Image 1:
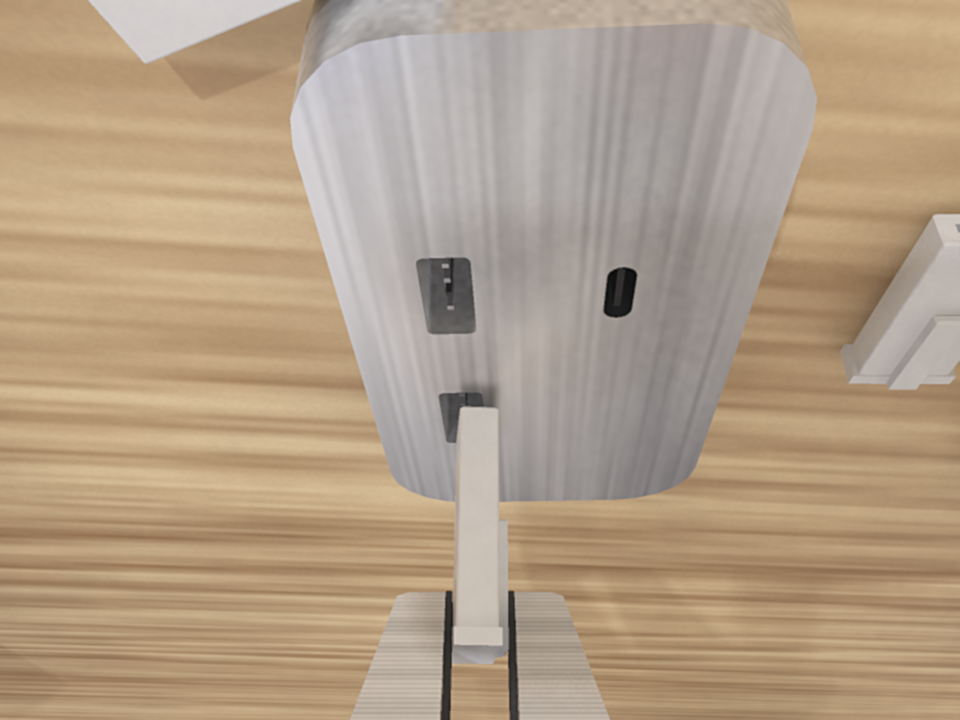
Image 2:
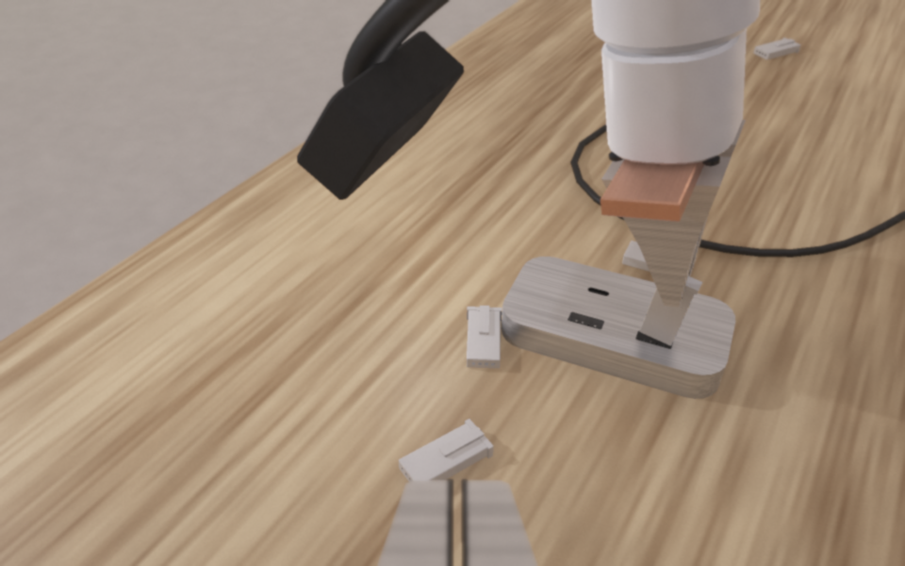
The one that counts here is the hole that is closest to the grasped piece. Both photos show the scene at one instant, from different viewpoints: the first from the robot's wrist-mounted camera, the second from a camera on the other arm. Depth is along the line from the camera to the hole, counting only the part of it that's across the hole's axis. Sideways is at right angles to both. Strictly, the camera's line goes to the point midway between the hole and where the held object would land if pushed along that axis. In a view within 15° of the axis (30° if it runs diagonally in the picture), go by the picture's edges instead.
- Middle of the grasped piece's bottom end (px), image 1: (476, 425)
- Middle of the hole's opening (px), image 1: (463, 419)
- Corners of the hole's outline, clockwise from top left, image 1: (437, 393), (482, 392), (486, 442), (446, 443)
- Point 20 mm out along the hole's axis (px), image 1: (461, 559)
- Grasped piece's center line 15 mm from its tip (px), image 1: (475, 533)
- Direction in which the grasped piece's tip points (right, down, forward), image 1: [0.01, -0.89, 0.45]
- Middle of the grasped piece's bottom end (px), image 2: (656, 335)
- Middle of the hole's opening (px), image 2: (654, 339)
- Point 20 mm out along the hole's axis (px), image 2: (664, 300)
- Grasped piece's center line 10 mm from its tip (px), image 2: (664, 317)
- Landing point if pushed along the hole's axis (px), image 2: (656, 336)
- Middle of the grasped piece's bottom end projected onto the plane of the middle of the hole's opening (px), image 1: (476, 420)
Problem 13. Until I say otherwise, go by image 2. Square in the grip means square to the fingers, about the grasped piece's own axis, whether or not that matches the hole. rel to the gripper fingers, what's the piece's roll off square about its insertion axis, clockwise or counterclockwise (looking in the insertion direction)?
clockwise
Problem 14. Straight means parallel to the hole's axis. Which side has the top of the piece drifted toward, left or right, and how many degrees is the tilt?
Right, 6°
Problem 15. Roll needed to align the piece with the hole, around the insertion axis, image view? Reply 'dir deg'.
ccw 7
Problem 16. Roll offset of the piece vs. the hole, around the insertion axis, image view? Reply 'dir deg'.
cw 7
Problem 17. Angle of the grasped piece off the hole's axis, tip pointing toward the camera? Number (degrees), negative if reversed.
-1
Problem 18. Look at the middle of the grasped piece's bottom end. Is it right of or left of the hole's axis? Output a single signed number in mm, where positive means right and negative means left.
0.4
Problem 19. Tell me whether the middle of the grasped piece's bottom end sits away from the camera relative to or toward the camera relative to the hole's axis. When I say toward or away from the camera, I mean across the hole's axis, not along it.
Away
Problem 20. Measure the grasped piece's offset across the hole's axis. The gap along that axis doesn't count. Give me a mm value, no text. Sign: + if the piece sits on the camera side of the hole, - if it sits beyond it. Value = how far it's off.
-1.7
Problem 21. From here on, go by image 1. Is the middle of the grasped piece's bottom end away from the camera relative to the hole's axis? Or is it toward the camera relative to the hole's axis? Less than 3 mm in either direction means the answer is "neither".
neither
